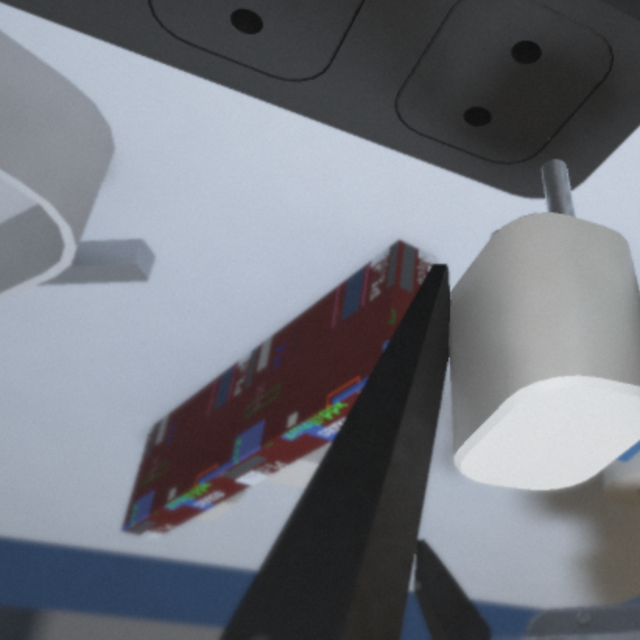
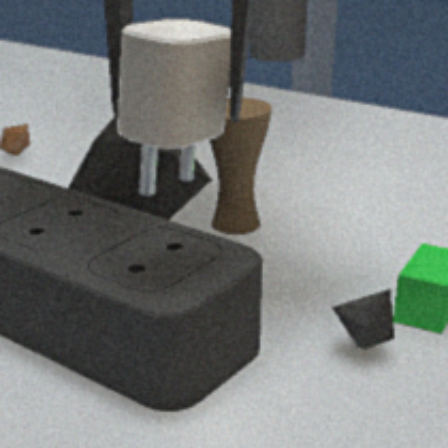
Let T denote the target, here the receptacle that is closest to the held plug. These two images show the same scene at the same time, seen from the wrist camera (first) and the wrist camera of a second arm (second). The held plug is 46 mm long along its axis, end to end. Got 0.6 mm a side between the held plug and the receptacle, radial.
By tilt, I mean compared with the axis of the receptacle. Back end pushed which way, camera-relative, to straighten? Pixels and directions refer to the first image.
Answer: Away from the camera.
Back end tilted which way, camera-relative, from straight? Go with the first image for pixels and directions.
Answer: Toward the camera.
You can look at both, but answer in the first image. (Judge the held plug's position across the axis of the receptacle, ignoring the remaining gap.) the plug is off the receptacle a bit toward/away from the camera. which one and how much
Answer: away, 3.0 mm
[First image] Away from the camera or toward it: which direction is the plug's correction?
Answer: Toward the camera.
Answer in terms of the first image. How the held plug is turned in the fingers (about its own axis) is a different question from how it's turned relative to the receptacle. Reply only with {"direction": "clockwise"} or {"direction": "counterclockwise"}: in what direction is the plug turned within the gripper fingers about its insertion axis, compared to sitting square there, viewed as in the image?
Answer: {"direction": "clockwise"}
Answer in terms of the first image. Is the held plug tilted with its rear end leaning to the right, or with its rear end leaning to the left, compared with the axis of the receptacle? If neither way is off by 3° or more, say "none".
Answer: right
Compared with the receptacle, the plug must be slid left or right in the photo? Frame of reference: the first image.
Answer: Left
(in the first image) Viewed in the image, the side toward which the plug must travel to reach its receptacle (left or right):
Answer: Left
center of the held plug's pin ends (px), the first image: [526, 202]
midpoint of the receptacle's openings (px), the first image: [500, 85]
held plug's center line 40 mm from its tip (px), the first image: [553, 405]
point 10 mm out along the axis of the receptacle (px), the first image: [499, 124]
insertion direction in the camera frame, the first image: [0.00, -0.81, 0.59]
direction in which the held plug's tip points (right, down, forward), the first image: [-0.10, -0.77, 0.63]
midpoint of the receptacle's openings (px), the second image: [155, 257]
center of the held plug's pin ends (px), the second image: [166, 186]
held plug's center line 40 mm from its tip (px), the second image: [177, 51]
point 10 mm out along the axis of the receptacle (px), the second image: [154, 228]
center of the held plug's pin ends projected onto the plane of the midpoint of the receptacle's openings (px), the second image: [169, 262]
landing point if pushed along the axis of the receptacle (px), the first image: [526, 98]
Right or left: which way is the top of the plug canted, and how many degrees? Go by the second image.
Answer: Right, 6 degrees
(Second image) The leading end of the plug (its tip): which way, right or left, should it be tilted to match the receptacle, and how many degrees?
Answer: Right, 6°
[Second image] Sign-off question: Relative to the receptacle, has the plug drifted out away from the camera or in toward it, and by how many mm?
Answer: In toward the camera, 3.9 mm
